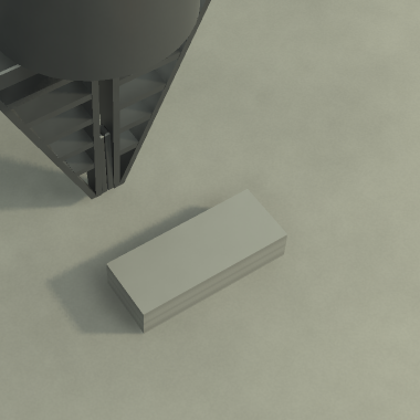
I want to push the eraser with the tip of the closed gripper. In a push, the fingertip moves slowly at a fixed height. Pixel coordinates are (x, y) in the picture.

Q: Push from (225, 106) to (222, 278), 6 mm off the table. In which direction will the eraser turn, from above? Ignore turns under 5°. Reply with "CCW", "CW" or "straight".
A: CW
